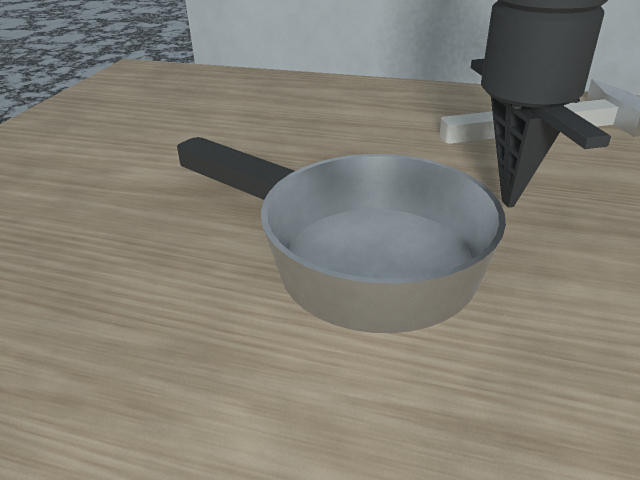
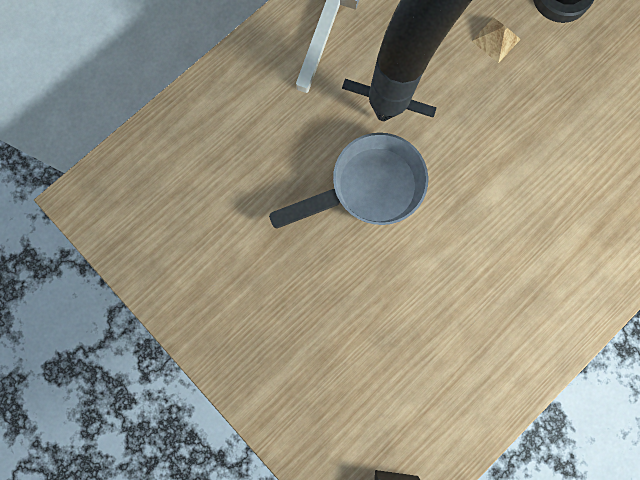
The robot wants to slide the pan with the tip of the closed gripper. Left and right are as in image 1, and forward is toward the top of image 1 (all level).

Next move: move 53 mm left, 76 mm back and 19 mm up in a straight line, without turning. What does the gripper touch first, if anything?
The pan
